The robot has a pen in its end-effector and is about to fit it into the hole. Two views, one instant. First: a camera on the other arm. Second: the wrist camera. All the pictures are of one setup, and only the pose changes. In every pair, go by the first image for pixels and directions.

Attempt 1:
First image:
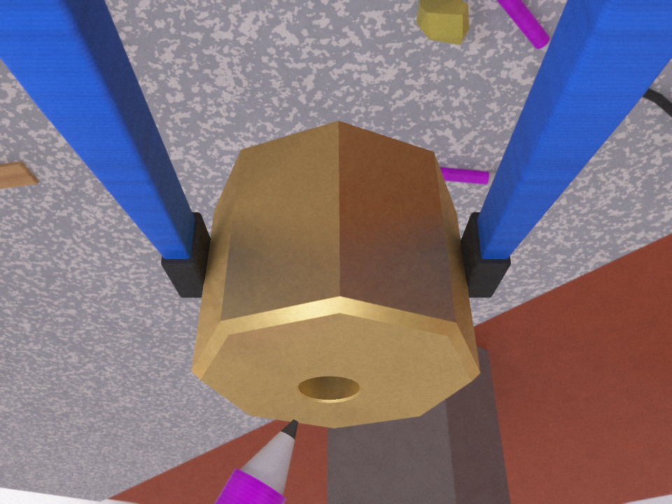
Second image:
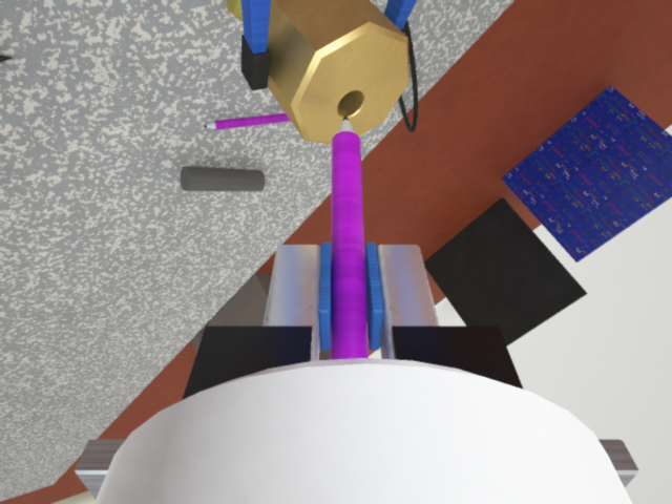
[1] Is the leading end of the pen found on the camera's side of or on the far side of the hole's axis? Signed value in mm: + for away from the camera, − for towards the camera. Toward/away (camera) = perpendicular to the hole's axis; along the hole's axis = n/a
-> -0.2
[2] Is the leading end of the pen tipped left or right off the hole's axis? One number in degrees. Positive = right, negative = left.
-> 27.9
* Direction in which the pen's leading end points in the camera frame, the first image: [0.47, -0.77, 0.44]
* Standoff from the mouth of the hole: 5.6 mm

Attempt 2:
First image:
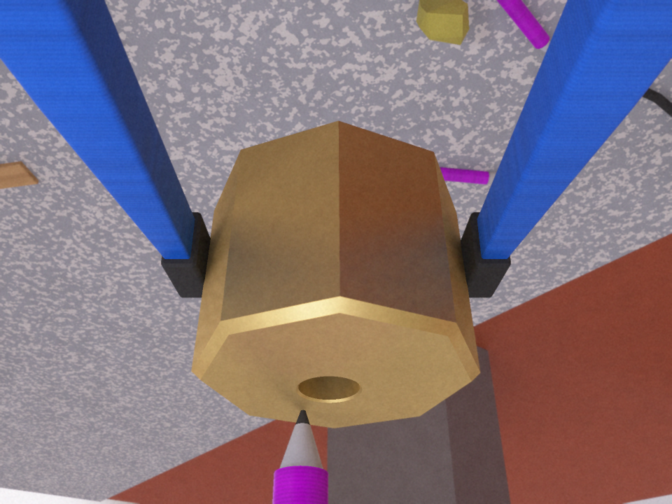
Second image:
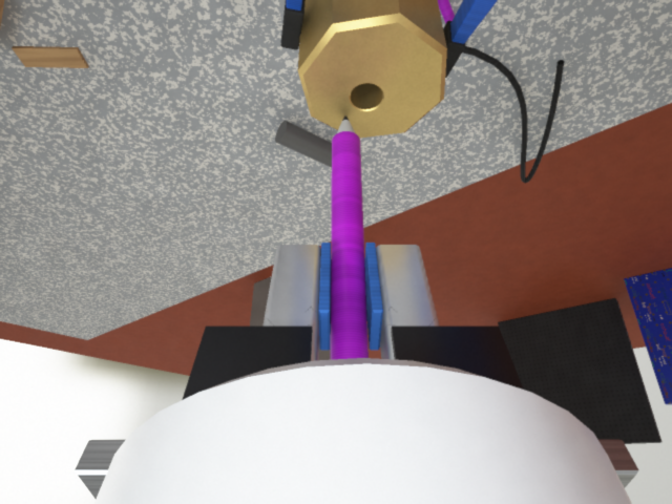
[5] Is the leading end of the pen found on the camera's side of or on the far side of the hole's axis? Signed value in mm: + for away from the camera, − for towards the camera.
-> 9.4
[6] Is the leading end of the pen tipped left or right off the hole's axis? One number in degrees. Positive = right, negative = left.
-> 0.0
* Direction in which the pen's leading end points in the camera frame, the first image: [0.00, -0.81, 0.58]
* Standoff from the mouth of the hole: 0.1 mm

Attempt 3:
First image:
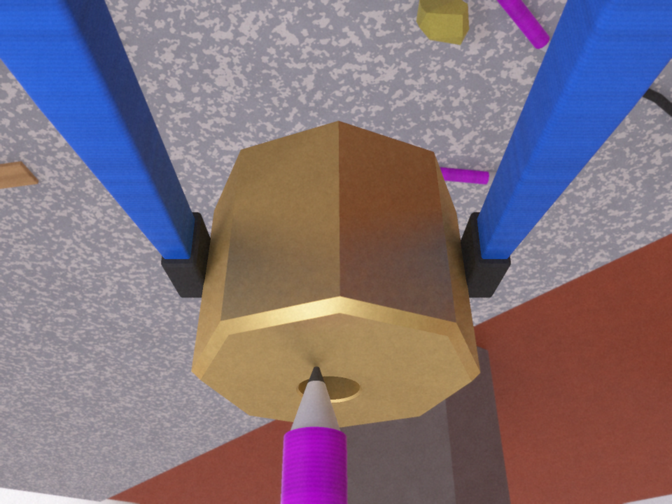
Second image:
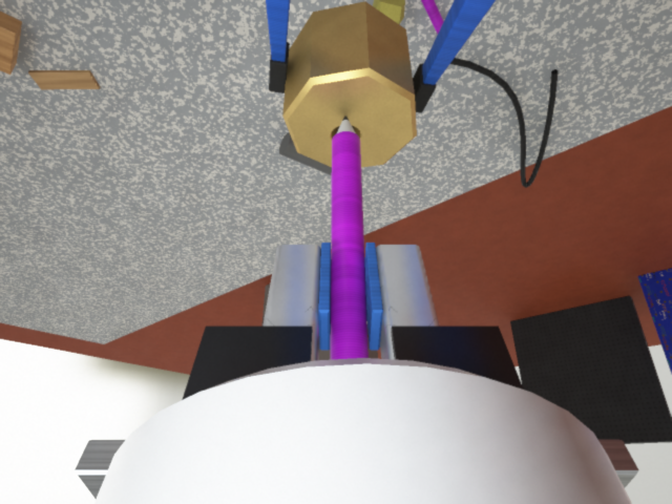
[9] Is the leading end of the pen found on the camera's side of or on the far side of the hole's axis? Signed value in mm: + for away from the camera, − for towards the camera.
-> -9.2
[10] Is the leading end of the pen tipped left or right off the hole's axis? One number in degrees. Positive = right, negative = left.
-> 0.0
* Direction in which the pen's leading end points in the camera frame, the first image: [0.00, -0.81, 0.58]
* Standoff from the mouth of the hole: 0.1 mm

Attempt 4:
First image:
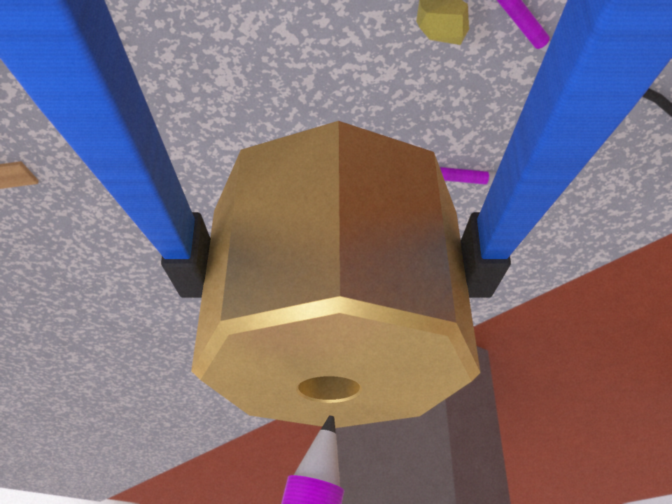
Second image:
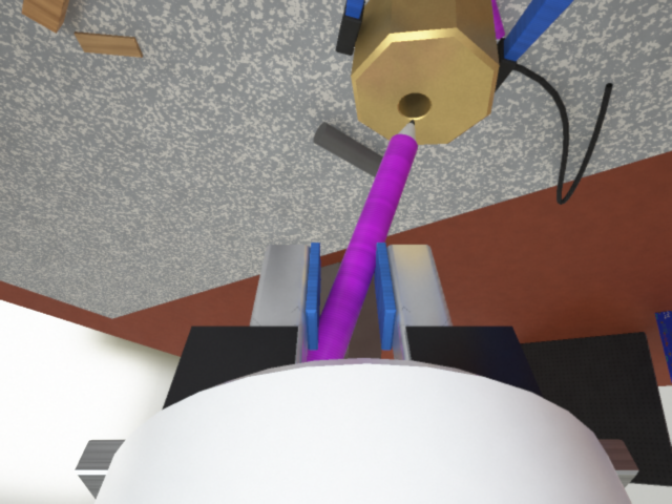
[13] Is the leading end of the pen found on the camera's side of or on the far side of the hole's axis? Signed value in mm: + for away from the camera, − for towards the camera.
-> 2.4
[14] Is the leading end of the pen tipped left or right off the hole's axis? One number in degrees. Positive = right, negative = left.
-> 12.8
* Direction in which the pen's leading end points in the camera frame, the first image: [0.22, -0.84, 0.50]
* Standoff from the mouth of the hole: 3.8 mm
